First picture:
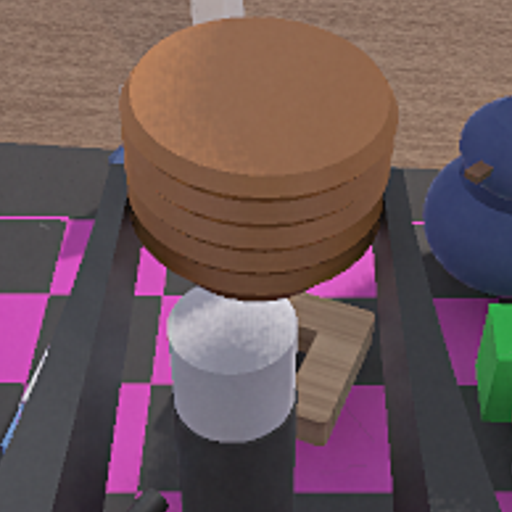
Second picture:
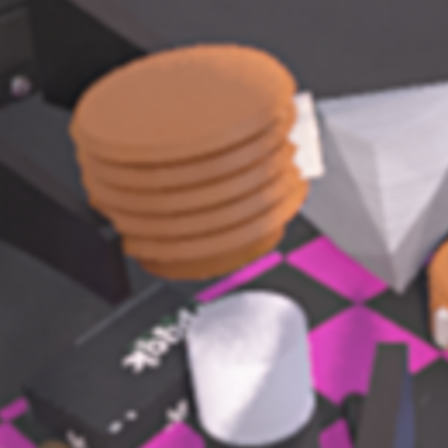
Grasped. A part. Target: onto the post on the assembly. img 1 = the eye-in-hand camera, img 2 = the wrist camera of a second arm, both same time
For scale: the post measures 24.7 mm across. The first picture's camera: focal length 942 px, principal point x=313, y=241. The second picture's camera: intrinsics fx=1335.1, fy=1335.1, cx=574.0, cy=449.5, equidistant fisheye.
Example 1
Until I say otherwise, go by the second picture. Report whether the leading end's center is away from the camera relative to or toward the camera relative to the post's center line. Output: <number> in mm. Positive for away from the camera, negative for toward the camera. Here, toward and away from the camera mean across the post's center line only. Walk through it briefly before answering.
The second picture: leading end at x=208, y=235, post at x=246, y=329
The first picture: leading end at x=255, y=236, post at x=232, y=323
Let g be the gap along the axis, d the offset away from the second picture's camera, and s the offset to the right in the second picture
s ≈ -4.9 mm
In the second picture it looks 18.9 mm out along the axis: 0.79 g + 0.61 d + 0.01 s = 18.9
In the first picture it looks 14.8 mm out along the axis: 0.68 g - 0.59 d + 0.45 s = 14.8
Solving: g = 24.5 mm, d = -0.6 mm
So: -0.6
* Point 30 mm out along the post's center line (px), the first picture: x=228, y=203
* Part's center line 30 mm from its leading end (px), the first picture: x=260, y=95
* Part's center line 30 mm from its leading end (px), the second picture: x=180, y=98
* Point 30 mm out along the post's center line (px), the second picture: x=230, y=206
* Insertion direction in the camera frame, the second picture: [-0.05, 0.73, 0.69]
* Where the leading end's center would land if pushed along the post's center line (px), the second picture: x=222, y=334
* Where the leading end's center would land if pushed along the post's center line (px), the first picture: x=255, y=332
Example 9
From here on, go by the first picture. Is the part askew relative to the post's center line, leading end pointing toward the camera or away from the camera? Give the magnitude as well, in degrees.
Away, 4°
